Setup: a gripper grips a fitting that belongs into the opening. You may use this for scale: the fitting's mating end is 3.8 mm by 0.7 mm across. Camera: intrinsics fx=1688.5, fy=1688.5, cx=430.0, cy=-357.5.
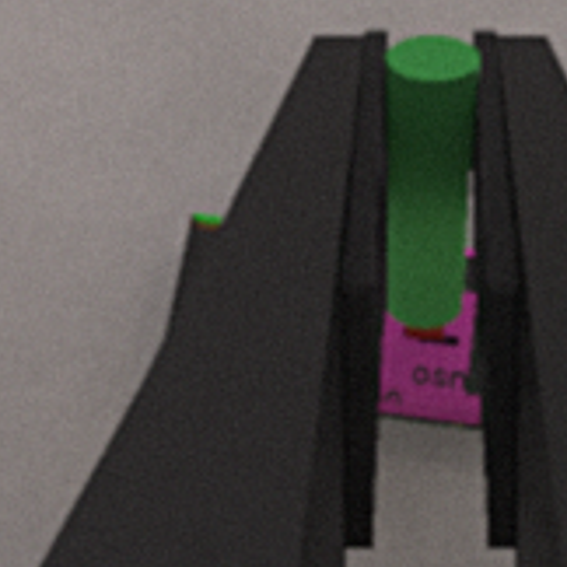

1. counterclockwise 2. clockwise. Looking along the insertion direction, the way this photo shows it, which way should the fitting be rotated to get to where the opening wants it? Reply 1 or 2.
2

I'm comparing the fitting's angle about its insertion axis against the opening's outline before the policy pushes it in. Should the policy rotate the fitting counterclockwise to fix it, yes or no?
No.

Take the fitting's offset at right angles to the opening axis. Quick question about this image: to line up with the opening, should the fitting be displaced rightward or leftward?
It should be displaced rightward.

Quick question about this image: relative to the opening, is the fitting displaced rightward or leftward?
It's displaced leftward.

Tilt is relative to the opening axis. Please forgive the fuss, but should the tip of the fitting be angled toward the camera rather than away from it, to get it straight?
No
